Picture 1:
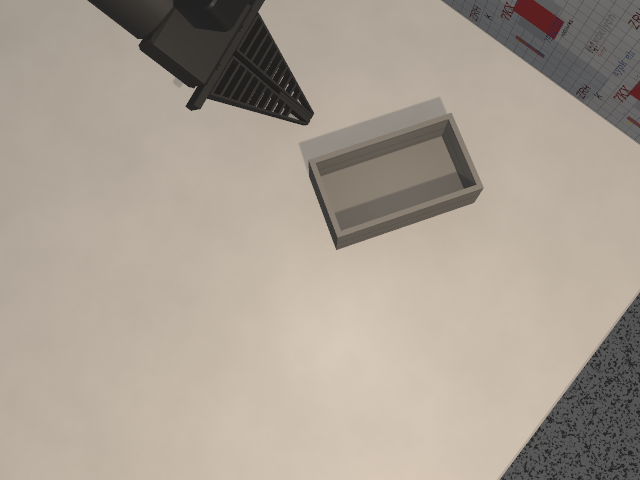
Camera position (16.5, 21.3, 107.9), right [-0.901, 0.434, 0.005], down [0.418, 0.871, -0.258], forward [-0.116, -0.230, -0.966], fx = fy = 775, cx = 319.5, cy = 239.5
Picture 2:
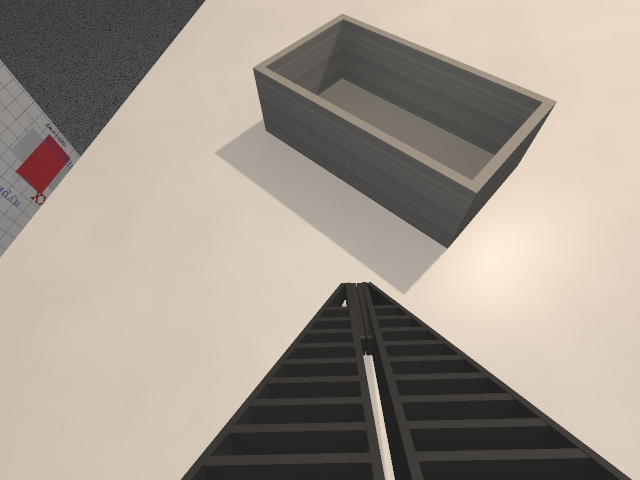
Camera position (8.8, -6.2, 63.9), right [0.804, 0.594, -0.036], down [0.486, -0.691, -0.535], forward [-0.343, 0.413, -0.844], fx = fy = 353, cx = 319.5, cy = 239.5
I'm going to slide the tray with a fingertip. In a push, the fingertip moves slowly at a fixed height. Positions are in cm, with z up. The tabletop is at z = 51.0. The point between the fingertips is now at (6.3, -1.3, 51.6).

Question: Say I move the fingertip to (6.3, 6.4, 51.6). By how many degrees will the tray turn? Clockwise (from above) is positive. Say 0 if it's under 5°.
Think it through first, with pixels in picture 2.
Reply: The push goes from (355, 290) to (447, 166).
In picture 2, it goes mostly up.
The center of mass is at (388, 125). Projected to the push's height, it's at (386, 137).
The push's line passes right of the center of mass.
Pushing up, right of the center of mass, turns it counterclockwise.
Answer: -27
